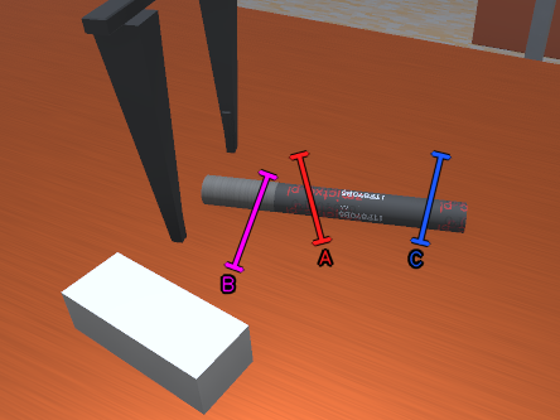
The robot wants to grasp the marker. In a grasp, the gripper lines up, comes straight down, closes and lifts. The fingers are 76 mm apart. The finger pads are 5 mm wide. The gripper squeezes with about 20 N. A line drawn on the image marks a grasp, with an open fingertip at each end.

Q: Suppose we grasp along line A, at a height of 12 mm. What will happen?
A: It slips out of the fingers as they lift.
